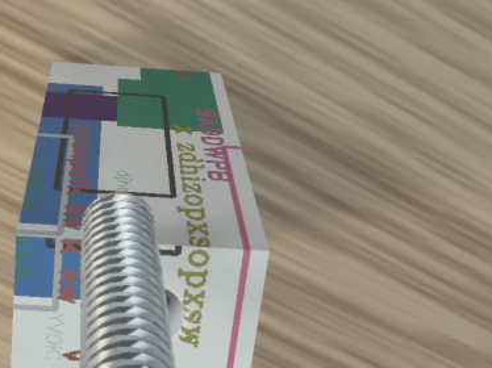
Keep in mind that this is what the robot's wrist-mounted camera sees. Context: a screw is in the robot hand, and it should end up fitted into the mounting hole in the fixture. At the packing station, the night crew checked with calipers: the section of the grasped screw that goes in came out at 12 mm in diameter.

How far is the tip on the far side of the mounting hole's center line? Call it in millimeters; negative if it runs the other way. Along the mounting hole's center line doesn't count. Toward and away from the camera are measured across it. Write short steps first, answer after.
Tip at (118, 222), mounting hole at (147, 319)
Gap along the axis ≈ 1.3 mm
Pushed straight in, it lands at (118, 217)
Its miss has a component of 102.8 px toward the camera
Scale that way ≈ 5.01 px/mm
Offset = 102.8 / 5.01 = 20.5 mm
Answer: -20.5

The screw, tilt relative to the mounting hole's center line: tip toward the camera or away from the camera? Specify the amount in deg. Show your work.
Tip at (118, 222)
20 mm back along its center line: (123, 310)
If it were straight, that would be at (117, 312)
The difference has a component of 1.7 px toward the camera
At about 6.0 px/mm, that's 1.7 / 6.0 = 0.3 mm
Its tail end leans asin(0.3 / 20) = 1° that way, so its tip points away from the camera
Answer: away, 1 deg

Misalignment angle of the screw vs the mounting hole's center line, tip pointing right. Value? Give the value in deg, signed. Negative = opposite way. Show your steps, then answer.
Tip at (118, 222)
20 mm back along its center line: (123, 310)
If it were straight, that would be at (117, 312)
The difference has a component of 6.8 px right
At about 7.37 px/mm, that's 6.8 / 7.37 = 0.9 mm
Its tail end leans asin(0.9 / 20) = 3° that way, so its tip points left
Answer: -3

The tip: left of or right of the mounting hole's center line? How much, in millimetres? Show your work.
Tip at (118, 222), mounting hole at (147, 319)
Gap along the axis ≈ 1.3 mm
Pushed straight in, it lands at (118, 217)
Its miss has a component of 27.1 px left
Scale that way ≈ 6.03 px/mm
Offset = 27.1 / 6.03 = 4.5 mm
Answer: left, 4.5 mm
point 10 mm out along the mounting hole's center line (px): (148, 366)
